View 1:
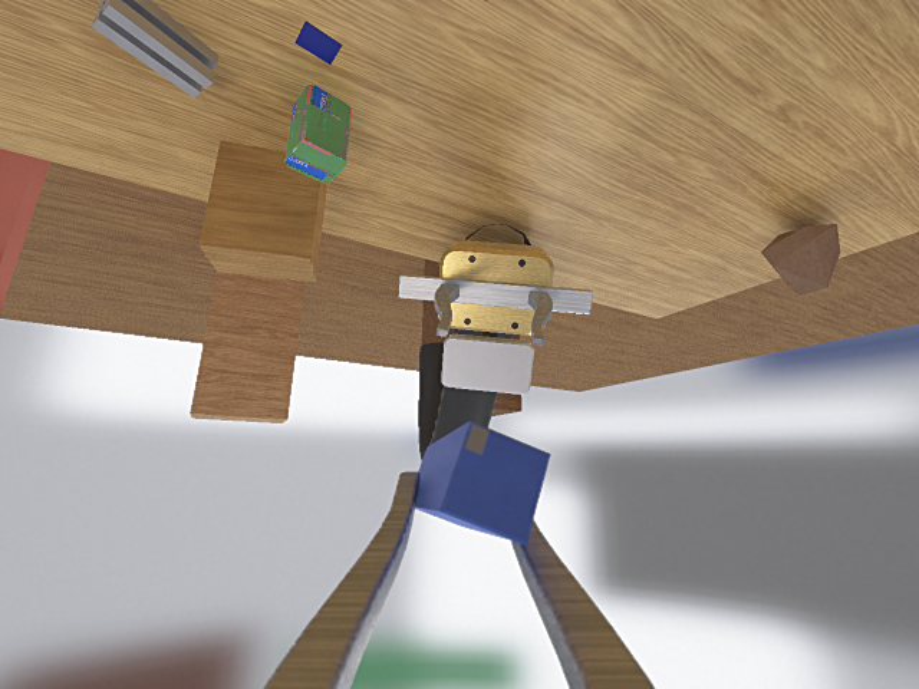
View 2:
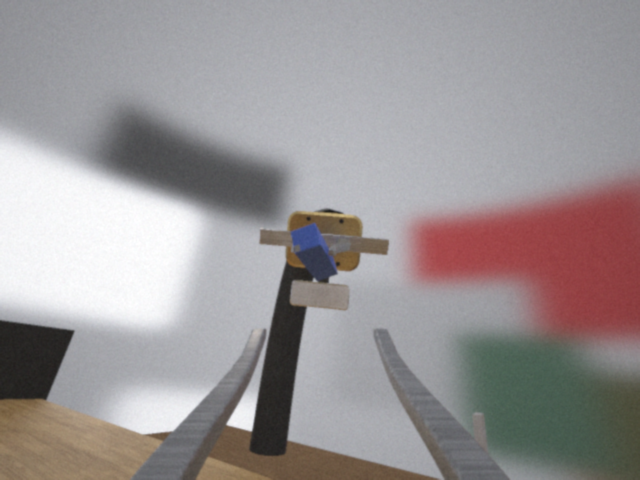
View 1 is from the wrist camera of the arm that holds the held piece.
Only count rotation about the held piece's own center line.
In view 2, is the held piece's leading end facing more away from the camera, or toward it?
Toward
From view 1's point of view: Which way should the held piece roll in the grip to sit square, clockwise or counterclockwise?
Counterclockwise
